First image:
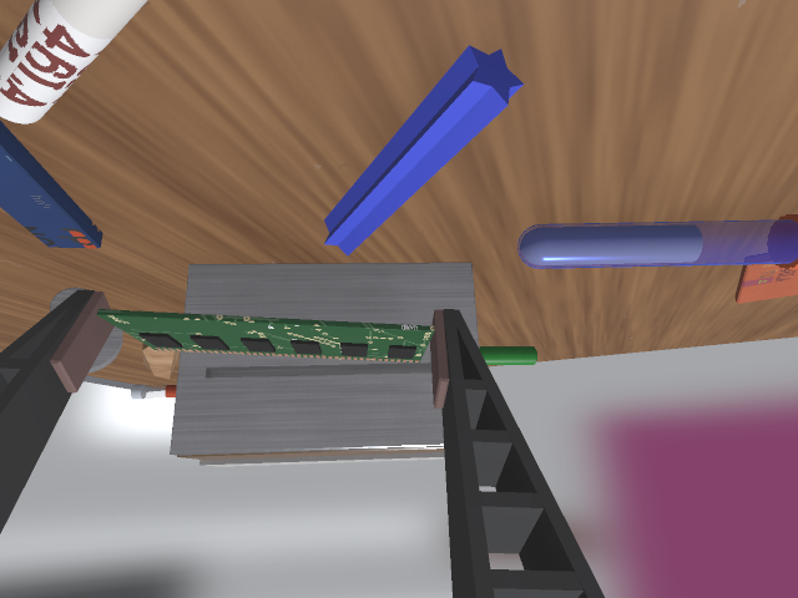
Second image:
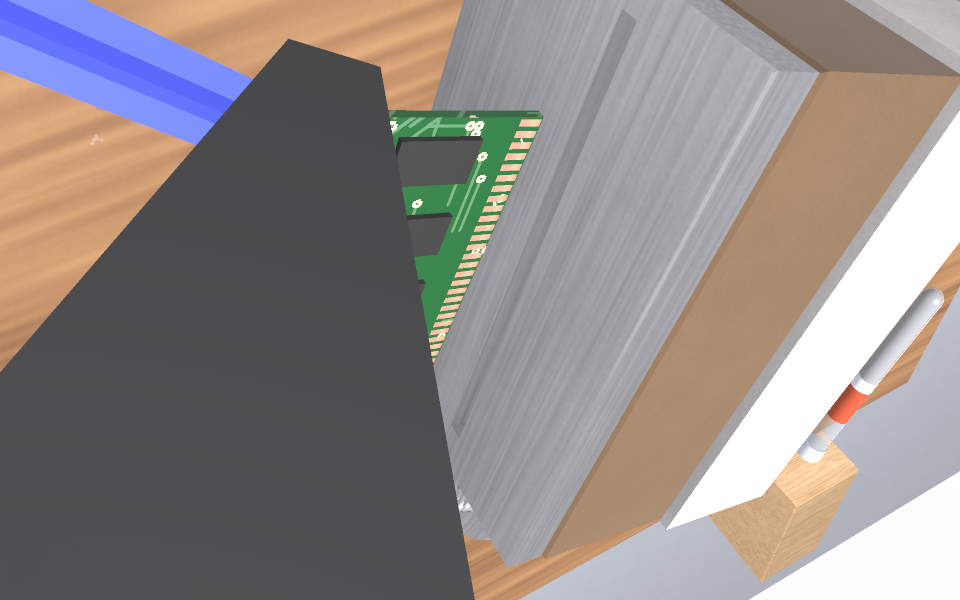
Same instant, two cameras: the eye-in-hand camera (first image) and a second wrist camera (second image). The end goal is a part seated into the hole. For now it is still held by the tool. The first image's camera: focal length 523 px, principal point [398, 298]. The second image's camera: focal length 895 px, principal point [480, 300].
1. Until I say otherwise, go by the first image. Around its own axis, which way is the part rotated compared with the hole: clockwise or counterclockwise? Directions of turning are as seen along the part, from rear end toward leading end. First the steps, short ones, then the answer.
Across its leading end, its midline runs from [162, 348] to [413, 360]
Matched to the hole, that would run from [160, 356] to [413, 352]
So it's rolled about 4° clockwise
Answer: clockwise
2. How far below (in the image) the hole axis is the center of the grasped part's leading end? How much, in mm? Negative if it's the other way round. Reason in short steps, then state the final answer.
Leading end at [289, 354], hole at [337, 369]
Gap along the axis ≈ 7.7 mm
Pushed straight in, it lands at [292, 359]
Its miss has a component of 9.9 px up in the image
Scale that way ≈ 2.92 px/mm
Offset = 9.9 / 2.92 = 3.4 mm
Answer: -3.4
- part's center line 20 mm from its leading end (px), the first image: [279, 339]
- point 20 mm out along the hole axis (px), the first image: [334, 357]
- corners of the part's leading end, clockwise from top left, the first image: [162, 345], [413, 357], [413, 362], [161, 350]
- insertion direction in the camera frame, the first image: [-0.06, 0.32, 0.94]
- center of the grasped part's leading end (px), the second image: [452, 316]
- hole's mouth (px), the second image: [527, 259]
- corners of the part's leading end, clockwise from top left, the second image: [534, 122], [539, 128], [393, 457], [390, 450]
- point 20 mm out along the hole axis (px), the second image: [423, 271]
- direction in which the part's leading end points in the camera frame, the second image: [0.83, -0.11, 0.55]
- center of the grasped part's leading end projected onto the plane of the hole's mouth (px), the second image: [488, 311]
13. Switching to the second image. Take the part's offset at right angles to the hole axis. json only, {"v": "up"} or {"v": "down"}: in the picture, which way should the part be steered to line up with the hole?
{"v": "up"}
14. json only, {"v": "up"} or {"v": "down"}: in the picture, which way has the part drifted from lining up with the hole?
{"v": "down"}
